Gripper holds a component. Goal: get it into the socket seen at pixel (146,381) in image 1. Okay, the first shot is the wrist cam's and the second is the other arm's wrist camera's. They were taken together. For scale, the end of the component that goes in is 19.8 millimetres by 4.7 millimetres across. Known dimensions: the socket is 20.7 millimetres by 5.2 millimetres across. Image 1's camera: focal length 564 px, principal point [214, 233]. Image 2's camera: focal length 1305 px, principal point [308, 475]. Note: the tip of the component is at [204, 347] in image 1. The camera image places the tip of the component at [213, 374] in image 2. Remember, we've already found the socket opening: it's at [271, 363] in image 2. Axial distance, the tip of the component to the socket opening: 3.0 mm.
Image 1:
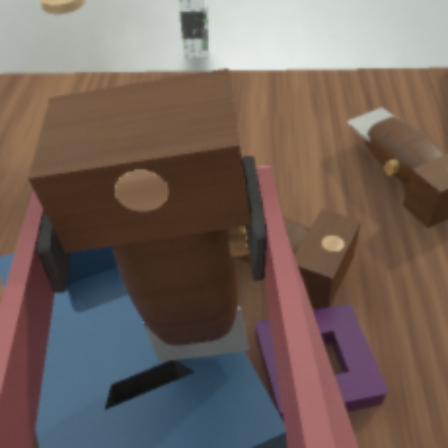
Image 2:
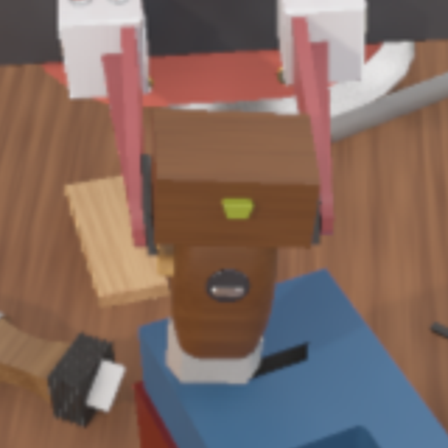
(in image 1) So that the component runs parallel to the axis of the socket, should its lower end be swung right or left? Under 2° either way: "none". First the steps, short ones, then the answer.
Lower end at [204, 347]
50 mm back along its center line: [152, 174]
If it were straight, that would be at [182, 176]
The difference has a component of 28.7 px left
At about 6.44 px/mm, that's 28.7 / 6.44 = 4.5 mm
Its top leans asin(4.5 / 50) = 5° that way, so its lower end points right
So: left
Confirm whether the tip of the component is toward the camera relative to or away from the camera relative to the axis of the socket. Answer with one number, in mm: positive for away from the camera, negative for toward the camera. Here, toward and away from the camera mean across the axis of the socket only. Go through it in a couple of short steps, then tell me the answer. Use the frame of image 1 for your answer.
Image 1: lower end at [204, 347], socket at [146, 381]
Image 2: lower end at [213, 374], socket at [271, 363]
Let g be the gap along the axis, d the offset away from image 1's camera, and s the offset to the right in image 1
s ≈ 13.6 mm
In image 1 it looks 2.9 mm out along the axis: 0.49 g + 0.87 d - 0.09 s = 2.9
In image 2 it looks -2.6 mm out along the axis: 0.7 g - 0.69 d - 0.18 s = -2.6
Solving: g = 2.9 mm, d = 3.1 mm
So: 3.1
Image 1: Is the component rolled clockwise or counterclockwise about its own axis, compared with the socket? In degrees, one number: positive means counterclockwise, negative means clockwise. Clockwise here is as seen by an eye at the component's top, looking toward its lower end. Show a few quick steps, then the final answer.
Across its lower end, its midline runs from [163, 352] to [245, 341]
Matched to the socket, that would run from [165, 365] to [241, 330]
So it's rolled about 20° clockwise
So: -20
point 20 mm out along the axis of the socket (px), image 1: [131, 330]
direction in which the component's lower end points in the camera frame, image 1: [0.15, 0.69, 0.71]
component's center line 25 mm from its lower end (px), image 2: [221, 290]
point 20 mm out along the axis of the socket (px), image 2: [272, 295]
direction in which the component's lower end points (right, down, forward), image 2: [-0.12, 0.61, 0.78]
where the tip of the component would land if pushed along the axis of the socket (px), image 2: [213, 384]
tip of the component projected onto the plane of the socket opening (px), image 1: [204, 354]
